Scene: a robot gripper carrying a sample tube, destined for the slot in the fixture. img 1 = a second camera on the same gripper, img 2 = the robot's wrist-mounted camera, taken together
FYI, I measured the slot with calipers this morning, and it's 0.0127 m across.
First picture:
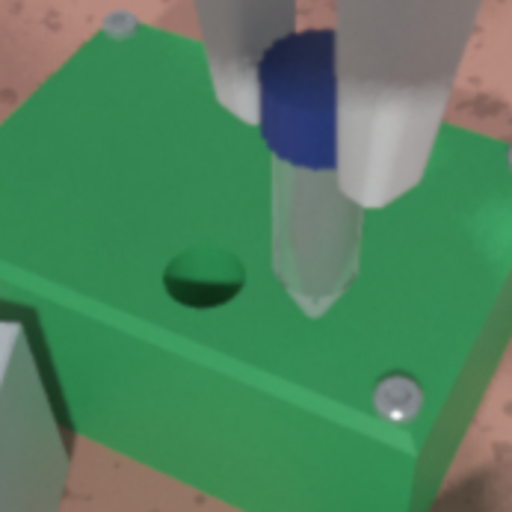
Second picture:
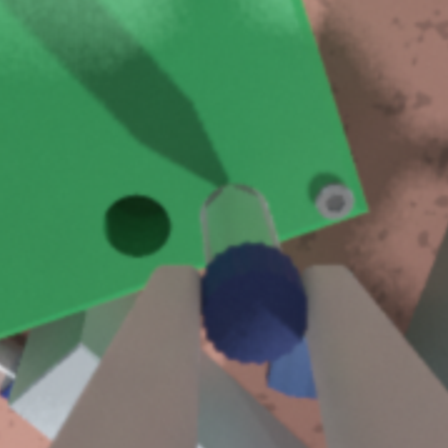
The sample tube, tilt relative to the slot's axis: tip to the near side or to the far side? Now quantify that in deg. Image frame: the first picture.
2° to the far side
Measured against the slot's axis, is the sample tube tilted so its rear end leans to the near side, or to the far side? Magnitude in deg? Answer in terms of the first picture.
2° to the near side
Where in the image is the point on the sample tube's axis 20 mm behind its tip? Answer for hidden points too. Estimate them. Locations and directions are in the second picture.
(239, 239)
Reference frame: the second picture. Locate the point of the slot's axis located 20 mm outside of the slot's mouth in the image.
(130, 274)
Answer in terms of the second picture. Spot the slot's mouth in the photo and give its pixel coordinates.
(136, 226)
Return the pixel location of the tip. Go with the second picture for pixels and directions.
(230, 193)
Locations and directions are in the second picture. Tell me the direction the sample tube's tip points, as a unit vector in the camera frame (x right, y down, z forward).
[-0.06, -0.45, 0.89]
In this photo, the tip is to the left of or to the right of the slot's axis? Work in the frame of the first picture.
right
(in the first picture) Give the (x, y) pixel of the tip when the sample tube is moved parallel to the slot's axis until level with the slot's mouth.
(314, 316)
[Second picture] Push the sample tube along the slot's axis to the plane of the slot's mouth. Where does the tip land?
(229, 189)
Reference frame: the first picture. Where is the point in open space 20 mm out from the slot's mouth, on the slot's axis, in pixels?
(193, 183)
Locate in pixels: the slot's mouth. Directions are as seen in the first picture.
(204, 276)
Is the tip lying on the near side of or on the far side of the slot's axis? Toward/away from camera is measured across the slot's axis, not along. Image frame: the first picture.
near side
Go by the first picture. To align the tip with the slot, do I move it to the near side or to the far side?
far side
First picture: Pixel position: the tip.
(314, 309)
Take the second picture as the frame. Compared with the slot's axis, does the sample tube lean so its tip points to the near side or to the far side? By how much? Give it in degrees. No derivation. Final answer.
1° to the near side
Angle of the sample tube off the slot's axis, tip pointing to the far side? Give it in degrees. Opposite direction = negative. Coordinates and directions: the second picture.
-1
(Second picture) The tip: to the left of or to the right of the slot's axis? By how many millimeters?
17.0 mm right
